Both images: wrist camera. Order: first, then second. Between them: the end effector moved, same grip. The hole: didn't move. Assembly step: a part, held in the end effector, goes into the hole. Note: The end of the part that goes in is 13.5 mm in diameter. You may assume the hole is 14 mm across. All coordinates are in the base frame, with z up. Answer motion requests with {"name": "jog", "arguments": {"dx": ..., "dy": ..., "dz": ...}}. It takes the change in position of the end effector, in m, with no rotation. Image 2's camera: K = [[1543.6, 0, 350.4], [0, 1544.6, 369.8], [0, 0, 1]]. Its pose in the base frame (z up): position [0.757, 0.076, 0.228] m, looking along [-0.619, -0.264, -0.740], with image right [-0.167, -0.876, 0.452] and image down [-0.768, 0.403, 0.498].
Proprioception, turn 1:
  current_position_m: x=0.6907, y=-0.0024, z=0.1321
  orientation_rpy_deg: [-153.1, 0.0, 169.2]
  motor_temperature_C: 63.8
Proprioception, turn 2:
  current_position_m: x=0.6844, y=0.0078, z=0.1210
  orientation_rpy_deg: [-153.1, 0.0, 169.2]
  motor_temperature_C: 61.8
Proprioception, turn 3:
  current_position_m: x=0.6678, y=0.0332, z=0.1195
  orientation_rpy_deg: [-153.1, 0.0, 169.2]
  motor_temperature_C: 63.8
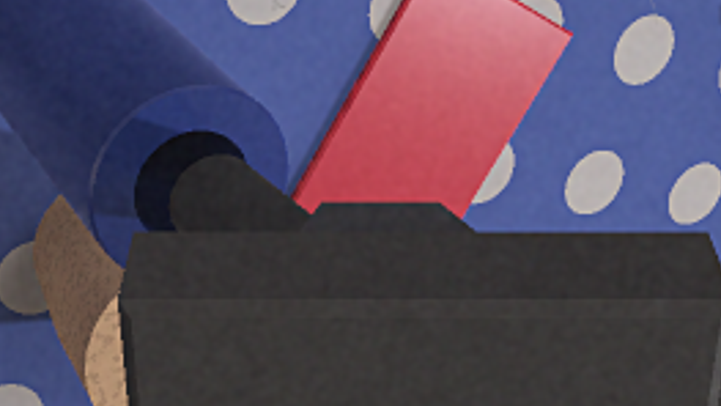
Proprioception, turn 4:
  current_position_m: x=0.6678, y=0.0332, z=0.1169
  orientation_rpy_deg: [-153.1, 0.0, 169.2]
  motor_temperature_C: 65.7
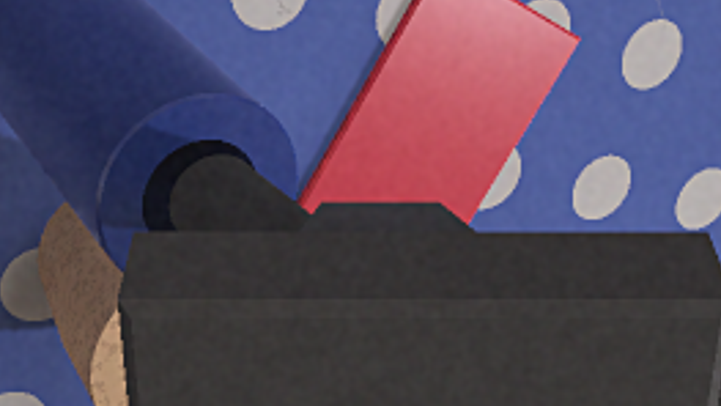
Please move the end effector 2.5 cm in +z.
{"name": "jog", "arguments": {"dx": 0.0000, "dy": 0.0000, "dz": 0.0250}}
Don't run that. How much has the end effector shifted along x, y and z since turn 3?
x=0.0000, y=0.0000, z=-0.0026
